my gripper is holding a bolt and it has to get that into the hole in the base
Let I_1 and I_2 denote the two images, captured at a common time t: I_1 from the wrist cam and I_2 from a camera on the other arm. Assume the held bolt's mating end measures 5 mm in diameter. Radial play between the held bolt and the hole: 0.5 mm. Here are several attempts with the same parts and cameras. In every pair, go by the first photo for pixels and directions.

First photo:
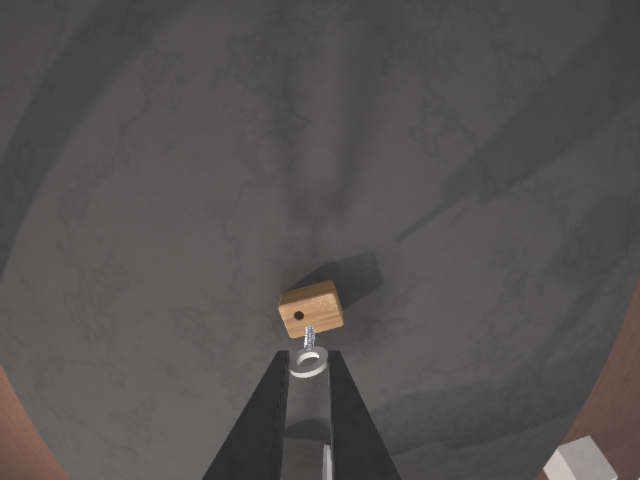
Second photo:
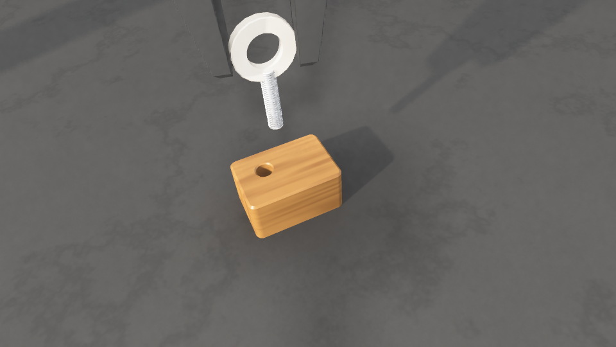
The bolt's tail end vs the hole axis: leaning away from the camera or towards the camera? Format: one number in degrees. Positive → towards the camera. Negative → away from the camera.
0.0
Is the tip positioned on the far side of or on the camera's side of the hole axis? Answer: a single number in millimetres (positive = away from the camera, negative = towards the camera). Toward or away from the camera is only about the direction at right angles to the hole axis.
-3
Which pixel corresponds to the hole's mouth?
(299, 315)
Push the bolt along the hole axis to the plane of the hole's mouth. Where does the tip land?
(310, 313)
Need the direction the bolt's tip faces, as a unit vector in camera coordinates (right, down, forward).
[-0.01, -0.31, 0.95]
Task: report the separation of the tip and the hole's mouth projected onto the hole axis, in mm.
18 mm

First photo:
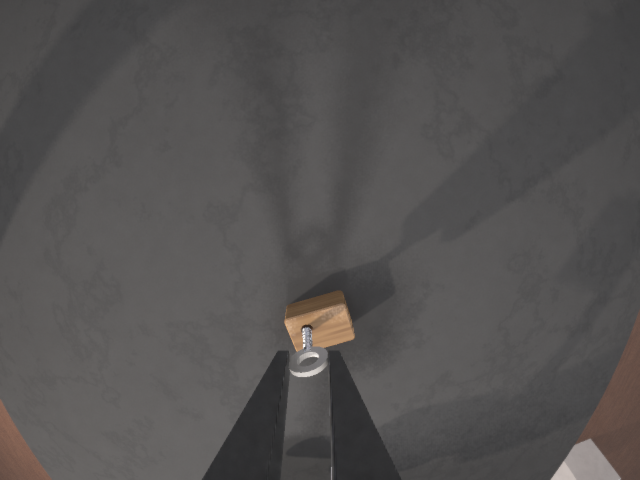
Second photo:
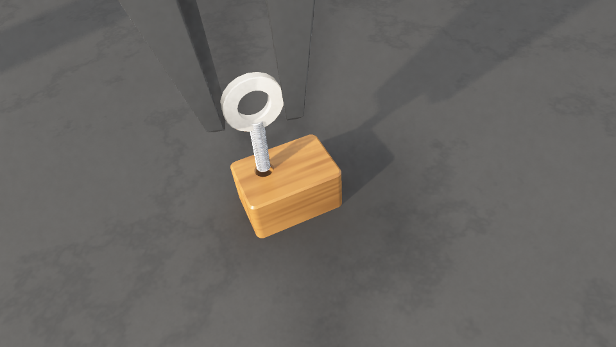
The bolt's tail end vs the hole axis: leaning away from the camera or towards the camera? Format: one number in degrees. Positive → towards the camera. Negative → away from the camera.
0.4
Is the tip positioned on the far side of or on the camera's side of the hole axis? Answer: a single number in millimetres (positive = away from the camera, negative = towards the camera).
0
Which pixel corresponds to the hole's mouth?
(307, 329)
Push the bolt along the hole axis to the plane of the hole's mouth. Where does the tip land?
(307, 329)
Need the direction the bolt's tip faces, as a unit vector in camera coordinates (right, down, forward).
[-0.06, -0.27, 0.96]
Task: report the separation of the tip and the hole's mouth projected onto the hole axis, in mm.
1 mm

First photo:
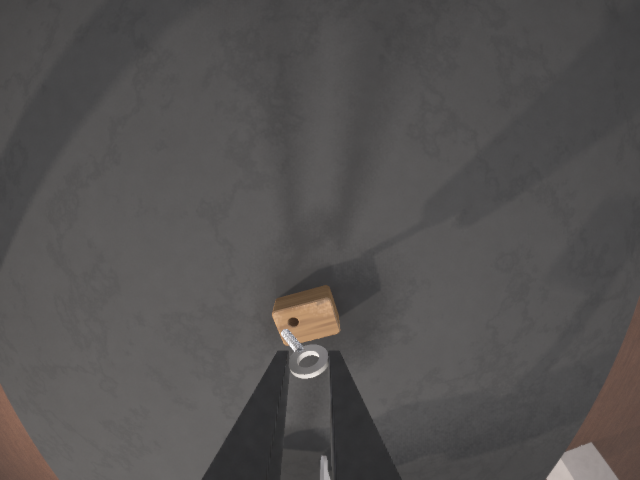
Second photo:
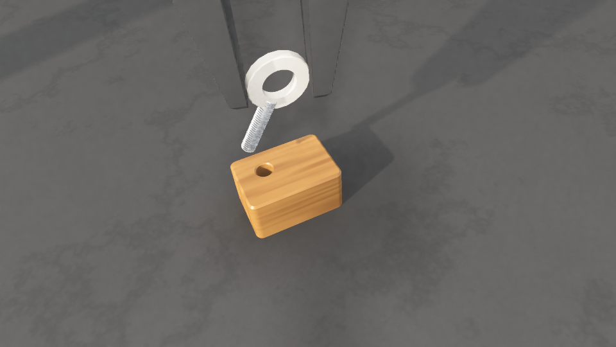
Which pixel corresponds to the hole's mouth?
(293, 322)
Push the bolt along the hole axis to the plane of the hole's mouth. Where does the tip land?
(286, 321)
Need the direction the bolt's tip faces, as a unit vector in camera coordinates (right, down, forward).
[-0.48, -0.26, 0.84]
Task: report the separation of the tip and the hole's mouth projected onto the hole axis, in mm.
11 mm

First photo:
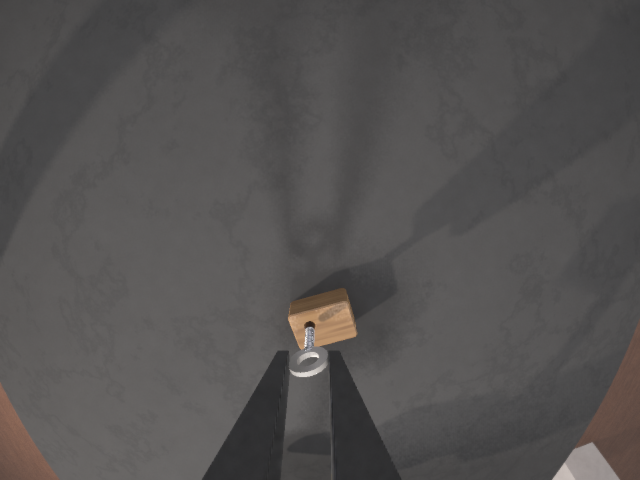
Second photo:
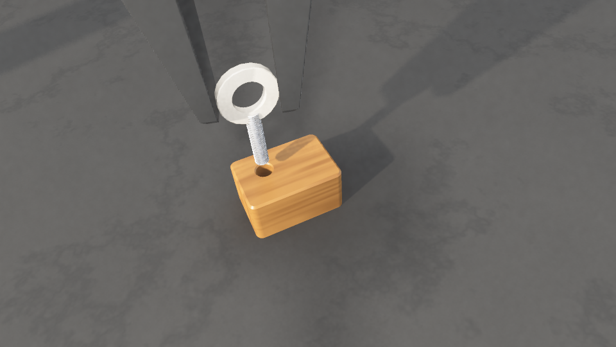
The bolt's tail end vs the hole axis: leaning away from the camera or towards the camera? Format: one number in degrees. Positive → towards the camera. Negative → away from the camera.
0.0
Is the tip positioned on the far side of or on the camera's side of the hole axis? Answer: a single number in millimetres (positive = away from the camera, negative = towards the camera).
0
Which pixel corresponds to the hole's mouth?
(310, 326)
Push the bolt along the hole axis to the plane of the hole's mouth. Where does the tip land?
(310, 326)
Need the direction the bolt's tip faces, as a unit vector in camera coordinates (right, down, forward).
[0.00, -0.28, 0.96]
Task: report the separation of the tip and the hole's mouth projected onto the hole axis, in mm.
5 mm

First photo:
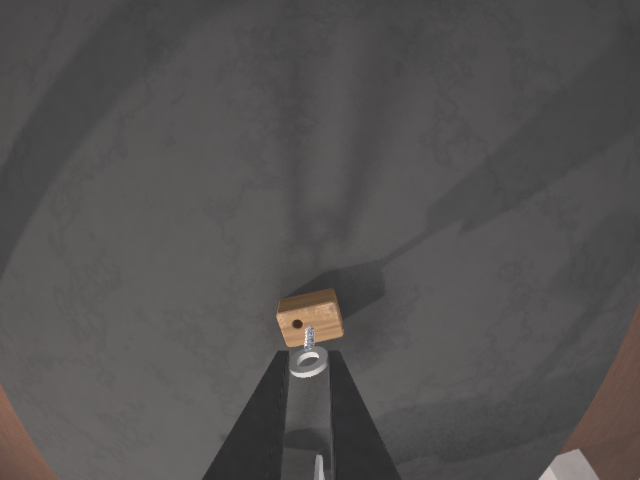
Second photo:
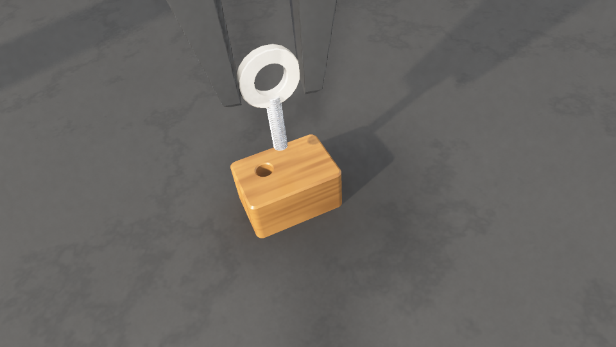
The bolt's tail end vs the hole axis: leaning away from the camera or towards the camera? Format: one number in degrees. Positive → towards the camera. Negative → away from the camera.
0.0
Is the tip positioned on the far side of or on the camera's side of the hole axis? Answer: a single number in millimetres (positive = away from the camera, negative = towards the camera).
-2
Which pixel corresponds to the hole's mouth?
(297, 324)
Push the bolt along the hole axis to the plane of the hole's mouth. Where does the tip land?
(310, 322)
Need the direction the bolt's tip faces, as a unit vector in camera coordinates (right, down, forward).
[0.00, -0.30, 0.95]
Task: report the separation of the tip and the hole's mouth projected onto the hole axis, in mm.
8 mm

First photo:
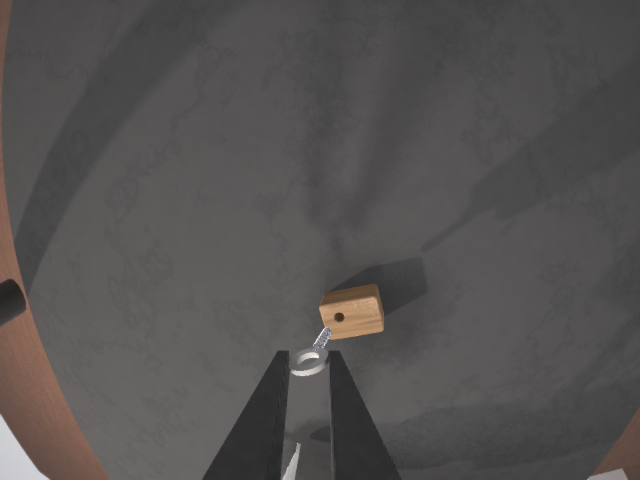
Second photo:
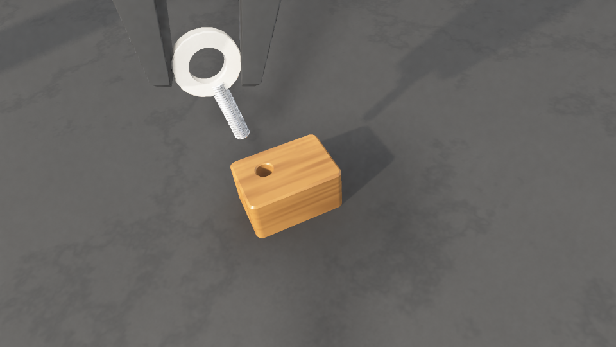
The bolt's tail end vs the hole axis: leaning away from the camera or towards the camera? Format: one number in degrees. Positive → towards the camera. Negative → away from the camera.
-2.5
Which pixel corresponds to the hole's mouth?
(339, 317)
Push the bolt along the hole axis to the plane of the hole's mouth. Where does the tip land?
(331, 315)
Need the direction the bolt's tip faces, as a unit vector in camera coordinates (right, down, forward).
[0.34, -0.29, 0.90]
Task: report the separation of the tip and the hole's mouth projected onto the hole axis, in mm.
17 mm
